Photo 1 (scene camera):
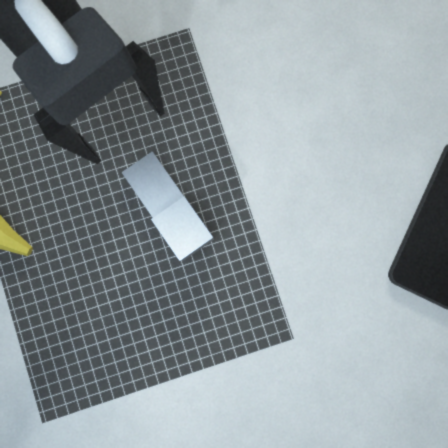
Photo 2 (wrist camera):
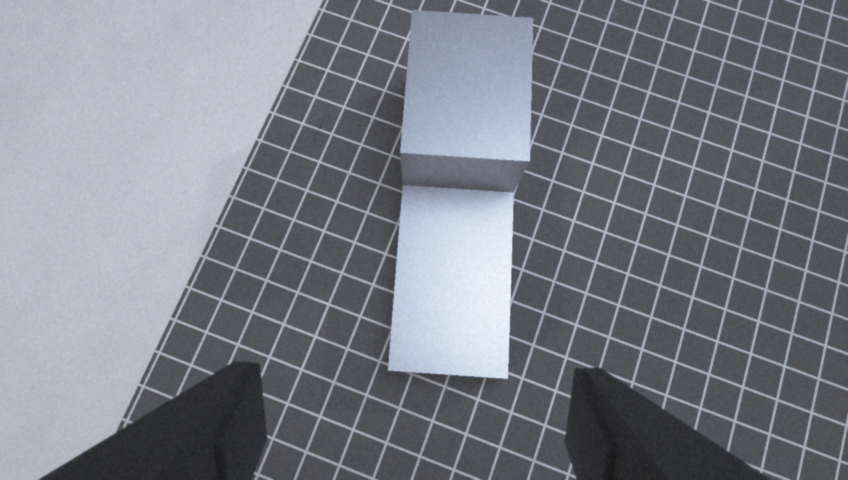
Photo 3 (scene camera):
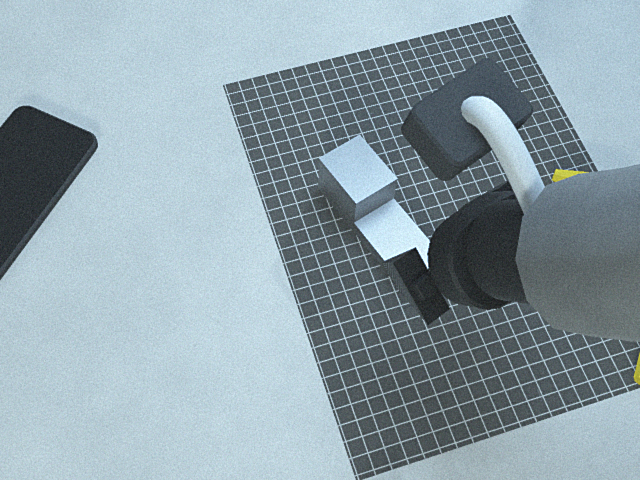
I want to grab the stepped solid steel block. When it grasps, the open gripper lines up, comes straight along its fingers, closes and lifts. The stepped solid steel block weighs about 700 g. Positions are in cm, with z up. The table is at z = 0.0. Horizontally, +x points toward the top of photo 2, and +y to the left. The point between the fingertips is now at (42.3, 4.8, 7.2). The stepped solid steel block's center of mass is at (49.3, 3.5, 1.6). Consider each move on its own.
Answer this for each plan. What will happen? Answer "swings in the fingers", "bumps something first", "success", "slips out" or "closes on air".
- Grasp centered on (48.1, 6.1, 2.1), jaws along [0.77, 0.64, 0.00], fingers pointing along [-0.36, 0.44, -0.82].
slips out
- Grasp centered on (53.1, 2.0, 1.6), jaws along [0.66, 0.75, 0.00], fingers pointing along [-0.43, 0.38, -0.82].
slips out
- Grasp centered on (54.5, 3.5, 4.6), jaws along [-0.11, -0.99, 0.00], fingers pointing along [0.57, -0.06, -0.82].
closes on air
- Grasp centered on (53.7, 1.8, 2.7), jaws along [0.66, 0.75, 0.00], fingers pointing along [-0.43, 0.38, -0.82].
slips out
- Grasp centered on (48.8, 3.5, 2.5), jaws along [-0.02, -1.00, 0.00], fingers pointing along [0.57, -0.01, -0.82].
success
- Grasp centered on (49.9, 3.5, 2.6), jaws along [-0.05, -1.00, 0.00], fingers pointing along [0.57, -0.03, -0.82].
success
